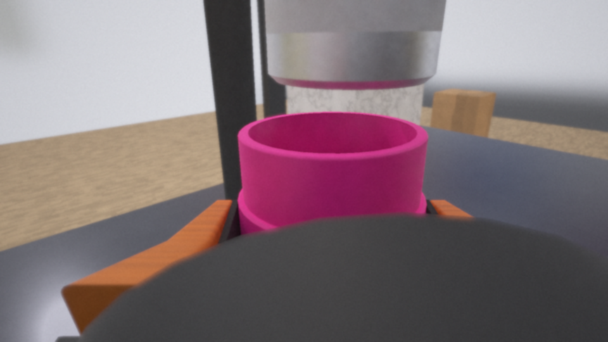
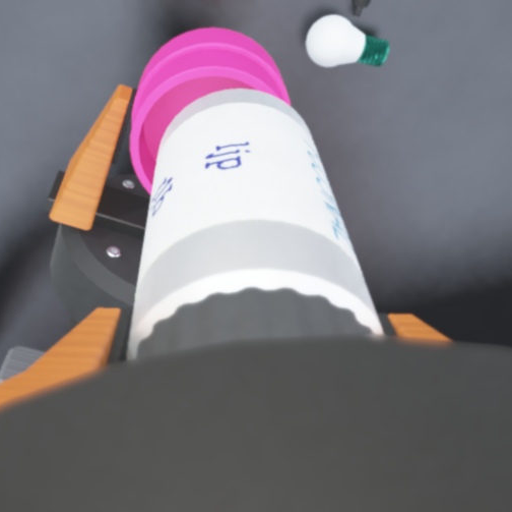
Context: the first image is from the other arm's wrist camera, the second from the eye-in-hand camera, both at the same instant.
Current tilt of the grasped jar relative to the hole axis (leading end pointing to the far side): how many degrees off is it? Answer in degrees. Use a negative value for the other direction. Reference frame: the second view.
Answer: -1
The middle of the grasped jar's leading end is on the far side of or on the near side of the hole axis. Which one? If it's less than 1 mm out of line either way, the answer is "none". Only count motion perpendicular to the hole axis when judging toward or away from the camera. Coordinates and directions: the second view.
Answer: near side
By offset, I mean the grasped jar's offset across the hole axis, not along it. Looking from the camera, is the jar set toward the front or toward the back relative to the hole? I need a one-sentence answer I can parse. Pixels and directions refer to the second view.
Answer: It is set toward the front.
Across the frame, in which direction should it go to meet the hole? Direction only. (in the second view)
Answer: left
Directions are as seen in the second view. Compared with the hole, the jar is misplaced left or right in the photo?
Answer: Right
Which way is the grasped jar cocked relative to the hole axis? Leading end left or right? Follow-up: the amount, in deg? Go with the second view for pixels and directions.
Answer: 0°
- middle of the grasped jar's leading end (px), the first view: [349, 79]
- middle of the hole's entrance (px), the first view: [330, 128]
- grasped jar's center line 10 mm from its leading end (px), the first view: [350, 37]
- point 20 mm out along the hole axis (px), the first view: [331, 46]
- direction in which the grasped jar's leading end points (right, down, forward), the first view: [0.01, 0.93, 0.37]
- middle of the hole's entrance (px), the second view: [211, 150]
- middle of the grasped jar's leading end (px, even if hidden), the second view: [235, 162]
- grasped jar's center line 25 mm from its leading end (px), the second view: [239, 213]
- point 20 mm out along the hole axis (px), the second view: [212, 183]
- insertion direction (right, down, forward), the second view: [0.03, -0.60, 0.80]
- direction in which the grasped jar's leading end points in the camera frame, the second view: [0.03, -0.62, 0.78]
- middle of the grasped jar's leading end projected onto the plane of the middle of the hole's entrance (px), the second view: [233, 144]
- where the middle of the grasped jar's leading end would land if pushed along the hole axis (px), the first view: [347, 124]
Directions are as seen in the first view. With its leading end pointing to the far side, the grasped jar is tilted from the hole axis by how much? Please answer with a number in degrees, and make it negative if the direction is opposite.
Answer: 1
